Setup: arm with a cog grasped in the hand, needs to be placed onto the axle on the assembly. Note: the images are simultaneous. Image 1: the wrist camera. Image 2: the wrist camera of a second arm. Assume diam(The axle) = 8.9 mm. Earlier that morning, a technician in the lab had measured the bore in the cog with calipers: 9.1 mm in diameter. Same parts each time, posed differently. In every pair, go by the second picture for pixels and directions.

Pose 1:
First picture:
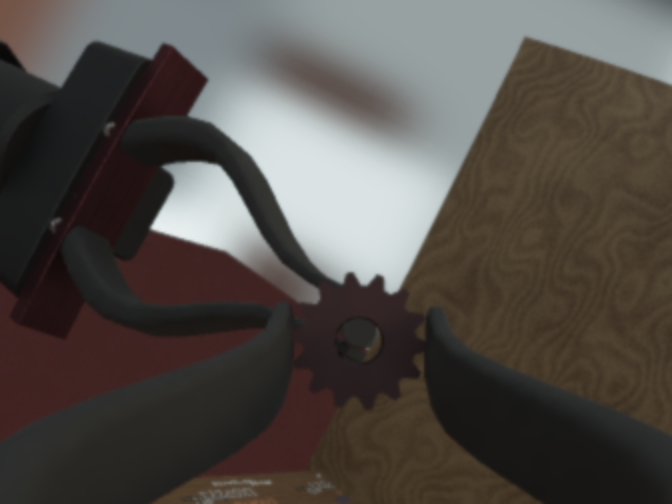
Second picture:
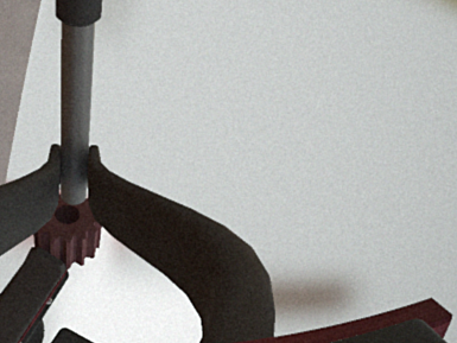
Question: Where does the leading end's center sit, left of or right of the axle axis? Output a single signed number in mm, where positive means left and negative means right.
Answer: 2.1
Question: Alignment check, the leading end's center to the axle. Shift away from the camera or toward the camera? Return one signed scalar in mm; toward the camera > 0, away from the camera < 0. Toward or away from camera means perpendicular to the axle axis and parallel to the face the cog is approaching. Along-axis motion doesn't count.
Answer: 0.9
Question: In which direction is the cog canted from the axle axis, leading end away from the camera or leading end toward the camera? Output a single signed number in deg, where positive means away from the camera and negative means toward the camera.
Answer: 0
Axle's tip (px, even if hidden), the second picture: [73, 196]

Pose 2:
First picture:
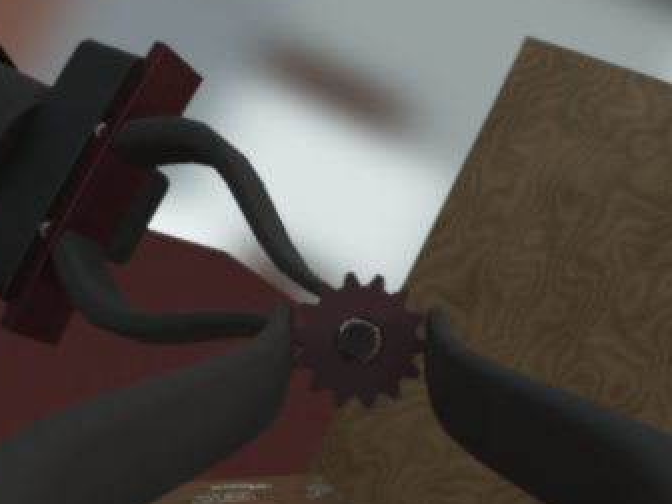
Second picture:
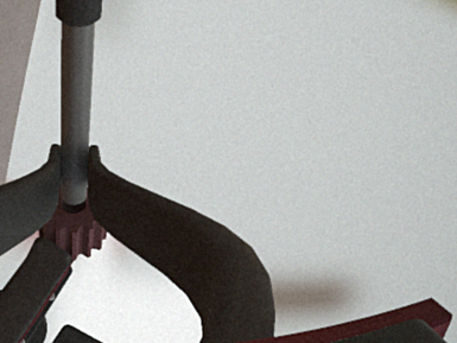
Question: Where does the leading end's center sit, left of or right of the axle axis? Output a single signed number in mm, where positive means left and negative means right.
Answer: 0.0
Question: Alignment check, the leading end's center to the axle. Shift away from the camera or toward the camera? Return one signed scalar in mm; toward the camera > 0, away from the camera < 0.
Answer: 0.0
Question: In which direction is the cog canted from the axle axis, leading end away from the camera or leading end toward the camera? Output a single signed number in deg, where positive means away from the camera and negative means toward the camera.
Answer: 0
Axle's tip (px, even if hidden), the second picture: [73, 196]

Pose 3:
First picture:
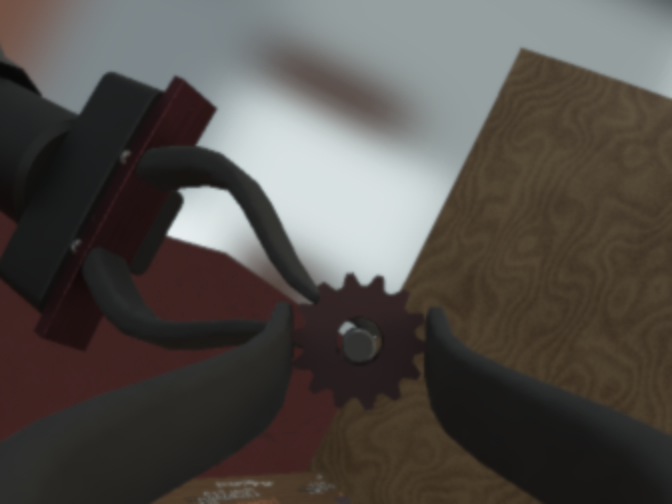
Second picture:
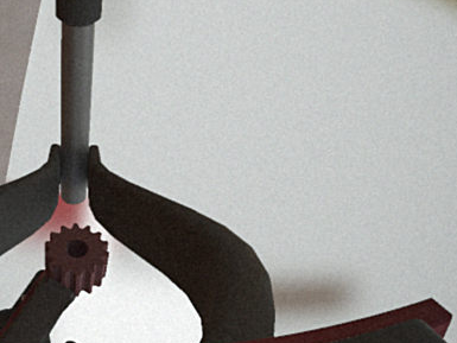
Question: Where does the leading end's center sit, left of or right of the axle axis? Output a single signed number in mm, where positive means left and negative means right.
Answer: -1.8
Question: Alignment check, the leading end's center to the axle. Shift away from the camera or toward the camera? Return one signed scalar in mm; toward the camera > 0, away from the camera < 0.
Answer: -0.7
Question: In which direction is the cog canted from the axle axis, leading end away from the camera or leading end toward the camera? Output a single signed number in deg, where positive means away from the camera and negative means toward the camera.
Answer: 0
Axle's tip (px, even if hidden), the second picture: [73, 196]

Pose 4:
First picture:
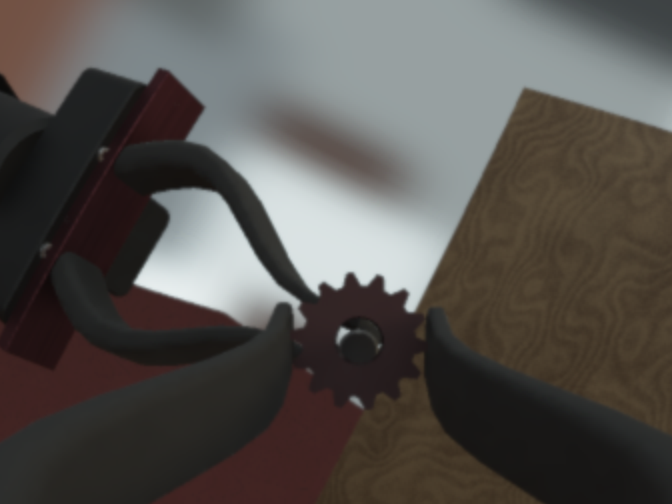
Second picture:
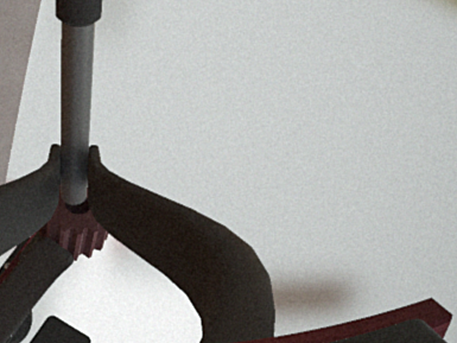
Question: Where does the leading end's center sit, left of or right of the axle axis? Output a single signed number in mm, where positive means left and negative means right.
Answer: -1.7
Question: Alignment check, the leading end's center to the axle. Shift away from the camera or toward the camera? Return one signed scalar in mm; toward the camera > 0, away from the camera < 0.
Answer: -0.7
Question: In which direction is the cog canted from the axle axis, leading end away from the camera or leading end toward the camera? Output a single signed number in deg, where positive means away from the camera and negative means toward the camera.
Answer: -2
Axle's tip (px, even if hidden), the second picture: [73, 196]

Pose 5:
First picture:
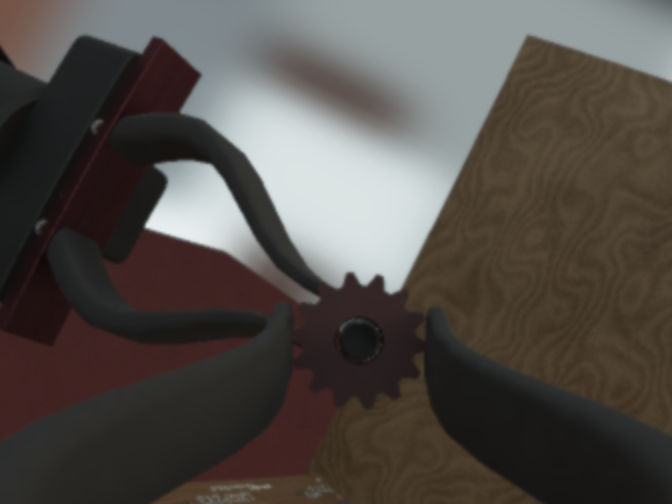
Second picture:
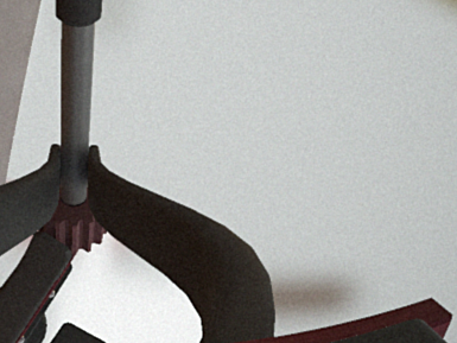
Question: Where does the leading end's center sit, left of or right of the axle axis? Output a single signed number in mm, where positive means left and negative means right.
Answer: 0.1
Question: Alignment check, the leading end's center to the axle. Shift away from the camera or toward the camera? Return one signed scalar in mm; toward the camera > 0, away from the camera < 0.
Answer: 0.0
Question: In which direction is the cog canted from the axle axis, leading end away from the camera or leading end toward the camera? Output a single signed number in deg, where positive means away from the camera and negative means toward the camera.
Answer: 0
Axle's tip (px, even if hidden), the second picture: [73, 196]

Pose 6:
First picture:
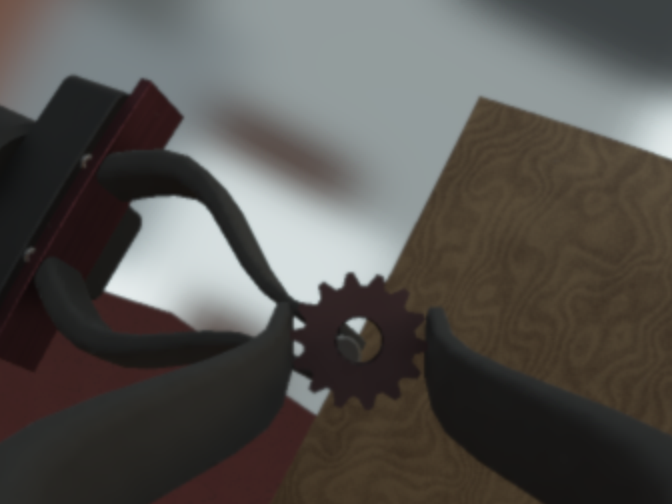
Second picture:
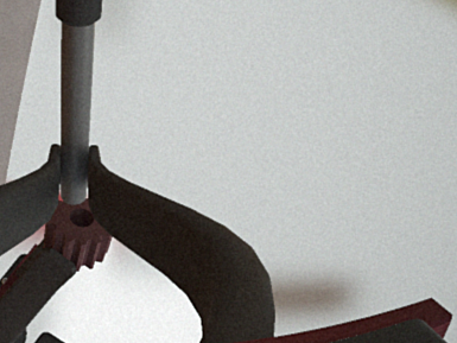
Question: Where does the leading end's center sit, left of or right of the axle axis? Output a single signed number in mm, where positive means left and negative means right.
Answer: -3.2
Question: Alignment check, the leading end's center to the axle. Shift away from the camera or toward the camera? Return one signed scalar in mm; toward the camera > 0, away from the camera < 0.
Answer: 1.5
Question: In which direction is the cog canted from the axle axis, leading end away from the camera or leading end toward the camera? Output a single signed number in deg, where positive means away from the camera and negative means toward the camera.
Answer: 1
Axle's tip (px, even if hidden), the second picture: [73, 196]
